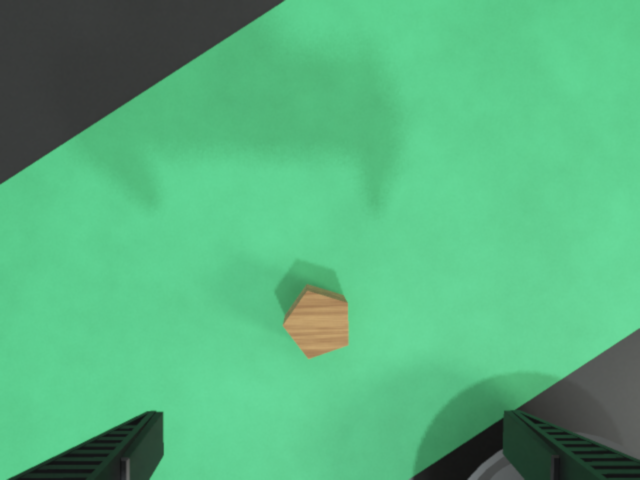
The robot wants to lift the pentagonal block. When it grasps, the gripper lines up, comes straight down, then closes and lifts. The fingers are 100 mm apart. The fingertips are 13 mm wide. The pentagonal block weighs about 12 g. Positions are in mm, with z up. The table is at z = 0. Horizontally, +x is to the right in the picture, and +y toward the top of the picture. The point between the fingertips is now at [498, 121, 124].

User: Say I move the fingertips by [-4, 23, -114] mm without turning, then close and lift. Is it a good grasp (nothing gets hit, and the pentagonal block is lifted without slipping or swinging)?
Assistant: Yes

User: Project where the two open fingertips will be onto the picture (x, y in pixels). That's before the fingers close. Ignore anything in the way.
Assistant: [219, 294] and [407, 295]
